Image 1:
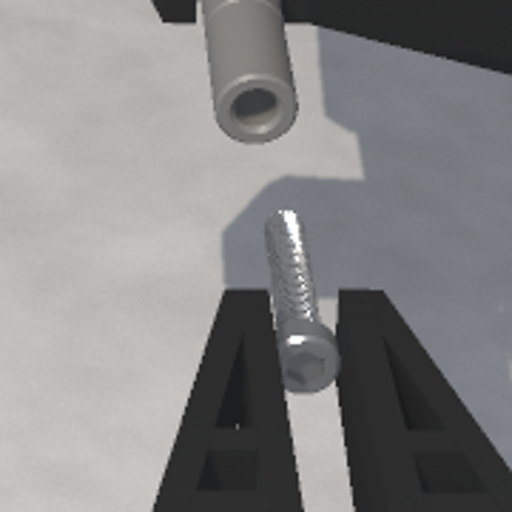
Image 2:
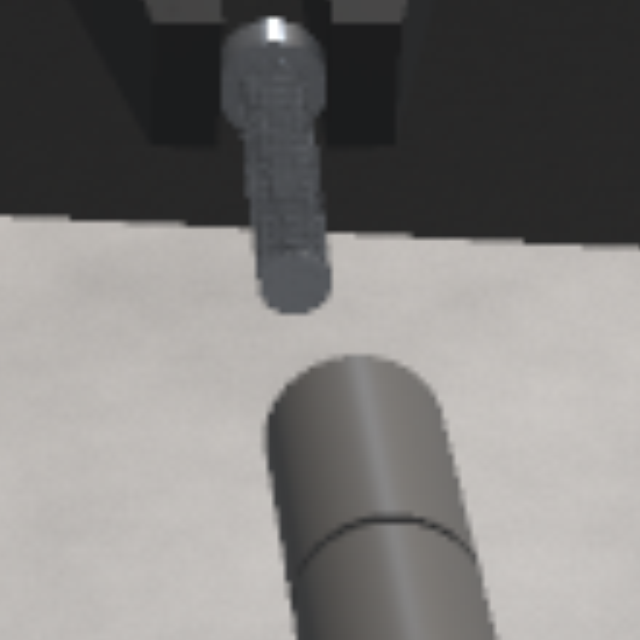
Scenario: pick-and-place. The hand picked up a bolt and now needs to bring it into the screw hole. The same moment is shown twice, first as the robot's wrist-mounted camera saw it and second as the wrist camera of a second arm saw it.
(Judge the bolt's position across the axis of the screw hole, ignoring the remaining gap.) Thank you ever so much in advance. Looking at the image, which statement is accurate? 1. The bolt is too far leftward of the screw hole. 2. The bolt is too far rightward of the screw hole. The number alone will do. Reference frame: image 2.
1

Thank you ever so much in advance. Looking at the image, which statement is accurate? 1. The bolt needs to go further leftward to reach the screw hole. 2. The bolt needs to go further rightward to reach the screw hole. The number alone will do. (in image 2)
2

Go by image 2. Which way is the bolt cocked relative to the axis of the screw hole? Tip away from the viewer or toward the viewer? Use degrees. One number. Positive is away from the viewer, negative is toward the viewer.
5

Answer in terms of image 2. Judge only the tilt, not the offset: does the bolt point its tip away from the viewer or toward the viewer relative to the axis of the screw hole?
away

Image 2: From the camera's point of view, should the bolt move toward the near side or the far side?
Toward the near side.

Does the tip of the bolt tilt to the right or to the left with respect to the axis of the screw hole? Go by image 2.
left

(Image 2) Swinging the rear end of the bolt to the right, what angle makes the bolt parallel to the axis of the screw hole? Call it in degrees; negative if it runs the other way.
-2
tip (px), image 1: (283, 226)
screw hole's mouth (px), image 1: (256, 111)
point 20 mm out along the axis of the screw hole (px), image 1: (273, 225)
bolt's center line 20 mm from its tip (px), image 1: (301, 343)
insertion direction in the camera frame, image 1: [0.01, -0.54, 0.84]
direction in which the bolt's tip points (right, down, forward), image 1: [0.03, -0.46, 0.88]
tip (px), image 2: (295, 286)
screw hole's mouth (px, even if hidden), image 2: (353, 430)
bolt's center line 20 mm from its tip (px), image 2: (273, 96)
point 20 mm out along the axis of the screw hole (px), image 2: (316, 245)
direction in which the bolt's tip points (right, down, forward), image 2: [-0.03, 0.54, -0.84]
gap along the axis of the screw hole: 18 mm
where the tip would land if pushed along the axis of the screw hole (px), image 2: (327, 456)
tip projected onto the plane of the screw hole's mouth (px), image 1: (267, 122)

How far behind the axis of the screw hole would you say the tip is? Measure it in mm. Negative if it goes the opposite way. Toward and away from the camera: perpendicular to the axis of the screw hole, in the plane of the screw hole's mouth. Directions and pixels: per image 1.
2

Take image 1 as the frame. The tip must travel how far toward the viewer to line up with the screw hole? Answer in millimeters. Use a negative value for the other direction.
2
